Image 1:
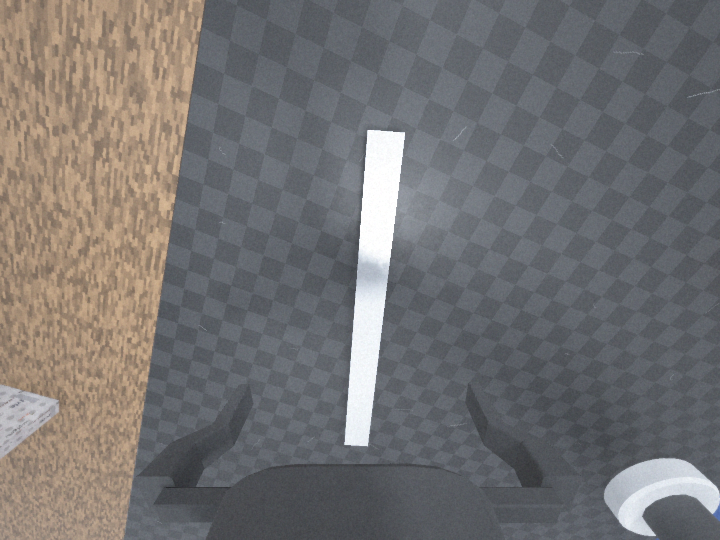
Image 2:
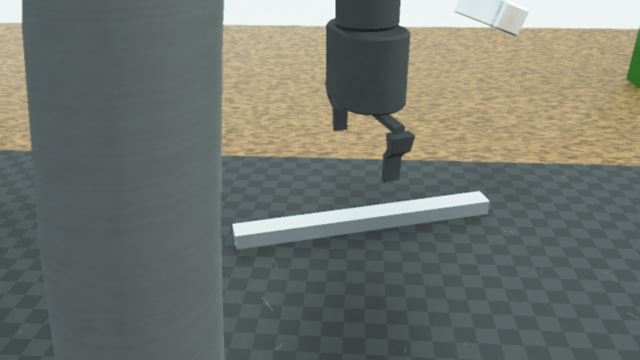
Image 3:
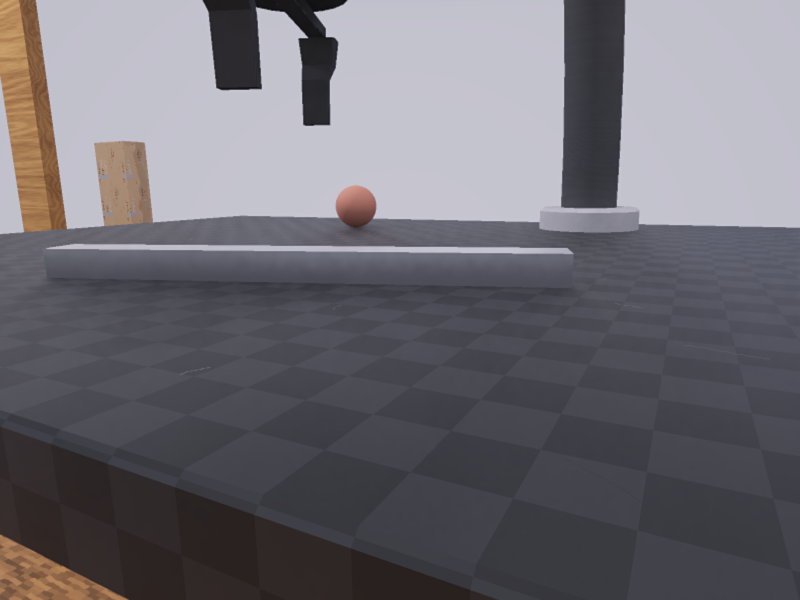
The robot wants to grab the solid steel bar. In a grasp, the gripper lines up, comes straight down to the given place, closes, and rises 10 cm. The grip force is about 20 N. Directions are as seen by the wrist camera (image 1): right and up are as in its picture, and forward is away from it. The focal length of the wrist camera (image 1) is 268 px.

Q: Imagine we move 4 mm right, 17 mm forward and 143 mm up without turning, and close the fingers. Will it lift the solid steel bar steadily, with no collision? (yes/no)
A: no

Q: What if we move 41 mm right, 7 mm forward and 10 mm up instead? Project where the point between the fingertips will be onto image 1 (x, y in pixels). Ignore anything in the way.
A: [435, 369]

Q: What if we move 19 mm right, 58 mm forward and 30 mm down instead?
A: [384, 398]
